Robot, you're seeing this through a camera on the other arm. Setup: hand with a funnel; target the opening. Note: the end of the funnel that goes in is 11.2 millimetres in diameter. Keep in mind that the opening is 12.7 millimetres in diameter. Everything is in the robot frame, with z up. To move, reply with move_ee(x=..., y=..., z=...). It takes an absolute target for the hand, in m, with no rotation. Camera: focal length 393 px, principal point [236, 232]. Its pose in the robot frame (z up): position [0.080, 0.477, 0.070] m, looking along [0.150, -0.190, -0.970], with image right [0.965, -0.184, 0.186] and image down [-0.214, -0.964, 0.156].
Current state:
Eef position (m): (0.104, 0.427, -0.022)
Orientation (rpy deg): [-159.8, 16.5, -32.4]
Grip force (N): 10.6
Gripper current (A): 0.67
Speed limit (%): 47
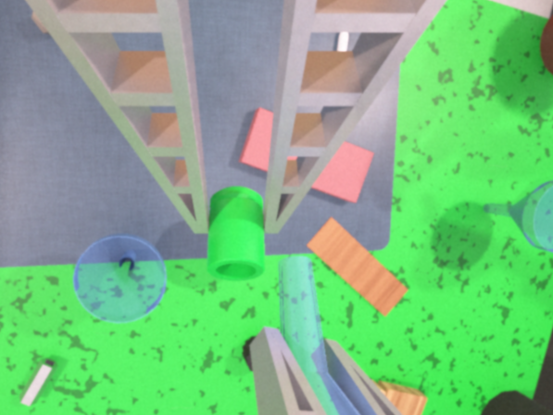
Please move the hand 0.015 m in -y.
move_ee(x=0.104, y=0.412, z=-0.022)
